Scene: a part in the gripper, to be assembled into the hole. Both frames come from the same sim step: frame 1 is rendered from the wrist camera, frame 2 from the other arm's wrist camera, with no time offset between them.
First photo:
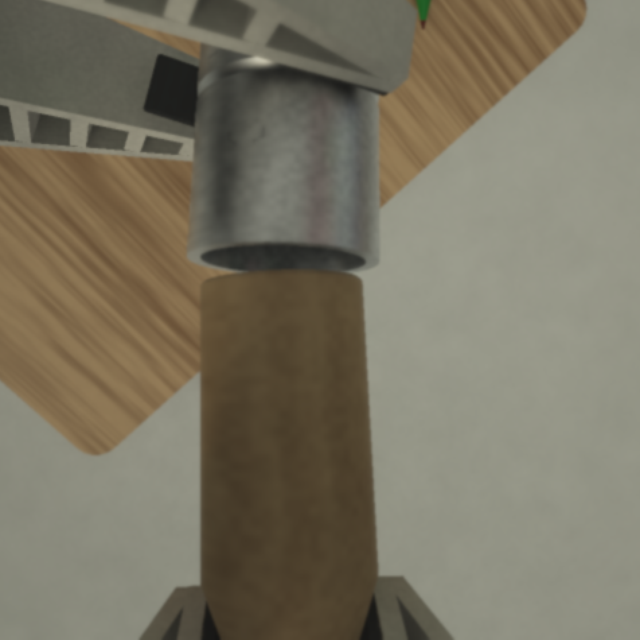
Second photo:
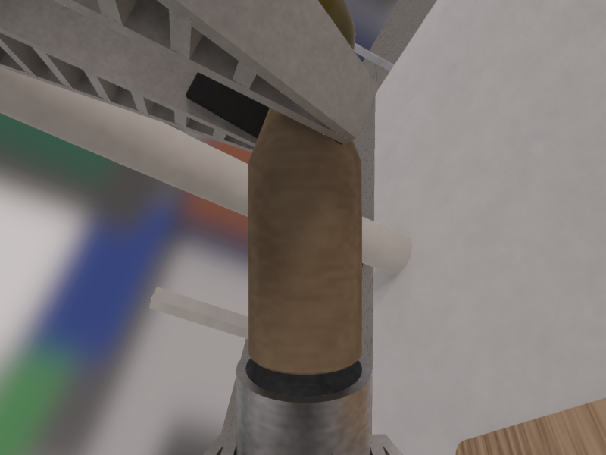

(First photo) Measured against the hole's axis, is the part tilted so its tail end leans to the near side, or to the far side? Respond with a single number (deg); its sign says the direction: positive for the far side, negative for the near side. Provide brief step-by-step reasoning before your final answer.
Leading end at [281, 281]
30 mm back along its center line: [288, 524]
If it were straight, that would be at [273, 525]
The difference has a component of 0.7 px to the far side
At about 2.01 px/mm, that's 0.7 / 2.01 = 0.3 mm
Its tail end leans asin(0.3 / 30) = 1° that way, so its leading end points to the near side
Final answer: 1

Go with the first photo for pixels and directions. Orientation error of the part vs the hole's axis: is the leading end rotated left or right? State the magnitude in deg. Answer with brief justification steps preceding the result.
Leading end at [281, 281]
30 mm back along its center line: [288, 524]
If it were straight, that would be at [273, 525]
The difference has a component of 14.6 px right
At about 8.18 px/mm, that's 14.6 / 8.18 = 1.8 mm
Its tail end leans asin(1.8 / 30) = 3° that way, so its leading end points left
Final answer: left, 3 deg
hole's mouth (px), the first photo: [283, 261]
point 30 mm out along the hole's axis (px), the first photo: [275, 503]
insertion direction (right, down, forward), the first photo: [0.02, -0.98, 0.22]
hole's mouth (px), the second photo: [303, 365]
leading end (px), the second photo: [305, 351]
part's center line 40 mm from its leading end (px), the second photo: [304, 141]
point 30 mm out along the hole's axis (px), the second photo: [304, 207]
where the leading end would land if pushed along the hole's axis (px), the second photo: [305, 365]
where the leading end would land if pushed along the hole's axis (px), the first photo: [282, 261]
